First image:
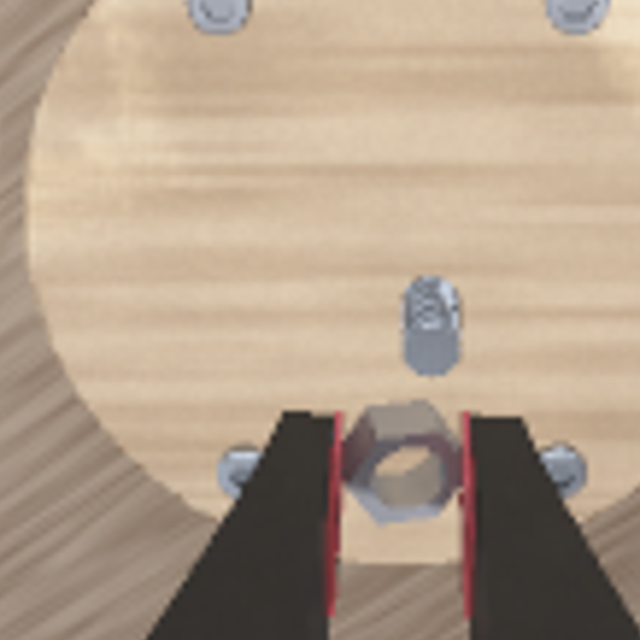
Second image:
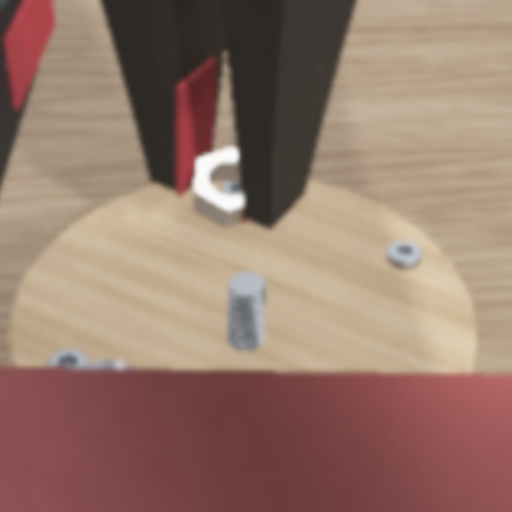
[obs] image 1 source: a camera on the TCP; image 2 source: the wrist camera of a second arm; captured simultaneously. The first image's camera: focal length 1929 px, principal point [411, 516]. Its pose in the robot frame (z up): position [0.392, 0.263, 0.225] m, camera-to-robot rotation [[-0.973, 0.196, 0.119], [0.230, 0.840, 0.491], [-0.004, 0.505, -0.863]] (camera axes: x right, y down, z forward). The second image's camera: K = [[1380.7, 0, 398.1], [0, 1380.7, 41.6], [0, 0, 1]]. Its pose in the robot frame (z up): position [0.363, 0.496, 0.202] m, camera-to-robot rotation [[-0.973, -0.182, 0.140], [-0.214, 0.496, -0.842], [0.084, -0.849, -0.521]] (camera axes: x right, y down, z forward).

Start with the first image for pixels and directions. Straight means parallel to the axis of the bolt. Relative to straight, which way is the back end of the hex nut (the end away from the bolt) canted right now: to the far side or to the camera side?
Far side

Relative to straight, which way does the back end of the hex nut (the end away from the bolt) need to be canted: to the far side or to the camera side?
Camera side

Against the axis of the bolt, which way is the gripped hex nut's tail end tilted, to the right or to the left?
right

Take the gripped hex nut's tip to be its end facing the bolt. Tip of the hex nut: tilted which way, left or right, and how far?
13° to the left

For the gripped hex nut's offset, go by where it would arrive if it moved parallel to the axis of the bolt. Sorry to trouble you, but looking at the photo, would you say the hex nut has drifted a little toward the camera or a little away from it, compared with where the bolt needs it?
away

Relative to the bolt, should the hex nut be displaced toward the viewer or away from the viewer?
Toward the viewer
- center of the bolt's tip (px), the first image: [431, 351]
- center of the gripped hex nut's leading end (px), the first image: [395, 443]
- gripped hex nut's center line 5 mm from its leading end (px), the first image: [408, 478]
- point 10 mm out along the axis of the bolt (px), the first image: [431, 398]
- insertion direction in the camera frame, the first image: [0.00, -0.51, 0.86]
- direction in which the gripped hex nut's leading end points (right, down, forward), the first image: [-0.23, -0.63, 0.74]
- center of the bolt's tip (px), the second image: [246, 283]
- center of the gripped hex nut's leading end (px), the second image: [225, 199]
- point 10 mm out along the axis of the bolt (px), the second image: [248, 233]
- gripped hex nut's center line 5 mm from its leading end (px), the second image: [230, 178]
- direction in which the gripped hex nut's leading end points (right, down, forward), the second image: [-0.21, 0.67, 0.71]
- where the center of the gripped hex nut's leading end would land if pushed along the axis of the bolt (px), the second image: [223, 281]
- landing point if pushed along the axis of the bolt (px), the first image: [397, 364]

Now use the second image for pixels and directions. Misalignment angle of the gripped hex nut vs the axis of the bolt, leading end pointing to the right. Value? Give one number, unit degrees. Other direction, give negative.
-7

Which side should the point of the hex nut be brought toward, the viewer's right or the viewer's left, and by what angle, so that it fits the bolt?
The viewer's right, 7°

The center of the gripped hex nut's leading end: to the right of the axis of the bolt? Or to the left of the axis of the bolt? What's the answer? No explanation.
left
